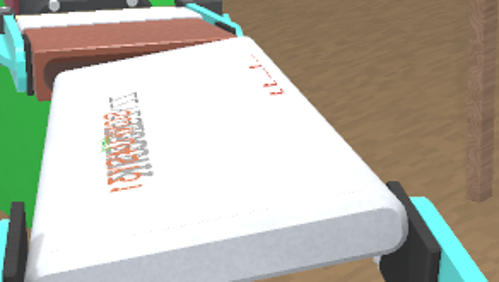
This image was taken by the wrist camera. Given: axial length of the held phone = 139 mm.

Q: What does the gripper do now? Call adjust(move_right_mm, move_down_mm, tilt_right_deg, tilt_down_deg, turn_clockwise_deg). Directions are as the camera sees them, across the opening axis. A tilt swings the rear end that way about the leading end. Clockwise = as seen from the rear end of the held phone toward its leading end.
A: adjust(-0.8, 3.3, 7, -3, 9)
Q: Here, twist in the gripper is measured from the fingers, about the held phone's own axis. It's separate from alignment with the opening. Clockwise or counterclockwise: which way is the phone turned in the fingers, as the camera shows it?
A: counterclockwise
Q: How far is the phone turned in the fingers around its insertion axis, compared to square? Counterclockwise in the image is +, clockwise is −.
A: 9°
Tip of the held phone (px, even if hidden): (155, 69)
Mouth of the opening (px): (140, 68)
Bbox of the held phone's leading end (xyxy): [59, 42, 251, 95]
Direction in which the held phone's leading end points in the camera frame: [-0.05, -0.23, 0.97]
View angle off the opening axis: 14°
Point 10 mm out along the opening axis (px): (146, 74)
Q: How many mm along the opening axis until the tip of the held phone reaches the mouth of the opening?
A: Can't tell exactly from nearly end-on: probably 16 to 47 mm. A look from the side would settle it.
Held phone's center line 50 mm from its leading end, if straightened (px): (195, 102)
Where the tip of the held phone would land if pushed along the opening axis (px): (143, 58)
